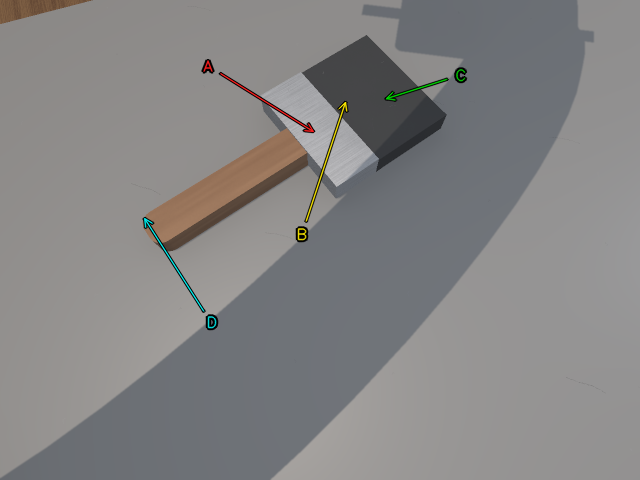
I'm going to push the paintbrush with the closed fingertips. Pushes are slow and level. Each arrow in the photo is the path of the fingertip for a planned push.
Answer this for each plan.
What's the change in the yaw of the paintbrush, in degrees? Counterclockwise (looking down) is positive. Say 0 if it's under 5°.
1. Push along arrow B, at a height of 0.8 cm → 29
